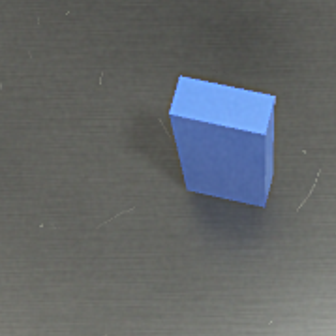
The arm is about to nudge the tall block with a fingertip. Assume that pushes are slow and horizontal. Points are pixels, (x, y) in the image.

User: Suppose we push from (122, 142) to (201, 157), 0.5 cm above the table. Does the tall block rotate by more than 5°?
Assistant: Yes
